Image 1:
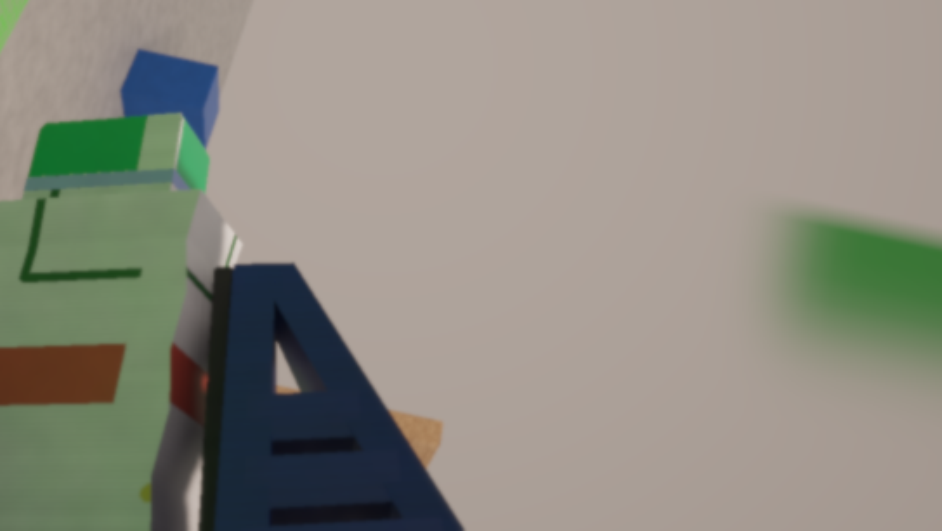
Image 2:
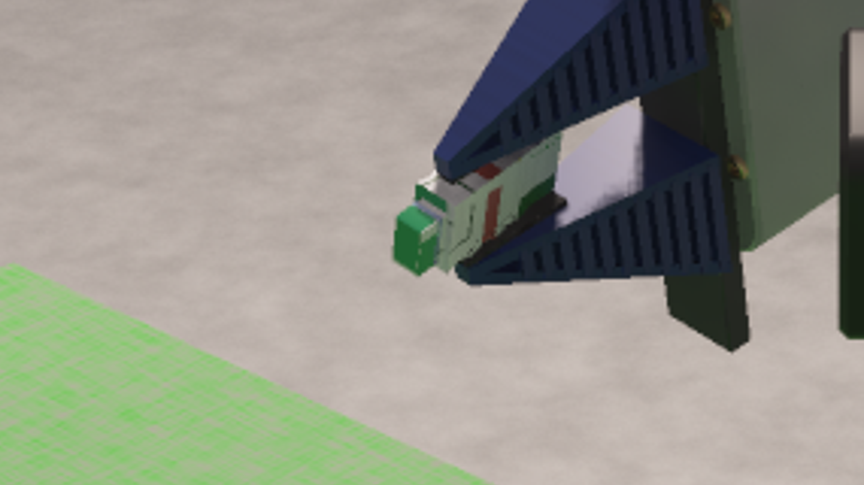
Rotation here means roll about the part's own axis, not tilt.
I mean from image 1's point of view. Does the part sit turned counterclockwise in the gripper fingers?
yes

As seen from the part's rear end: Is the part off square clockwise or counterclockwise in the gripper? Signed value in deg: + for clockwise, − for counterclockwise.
-13

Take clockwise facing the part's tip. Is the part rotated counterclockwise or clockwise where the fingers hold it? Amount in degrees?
clockwise, 13°
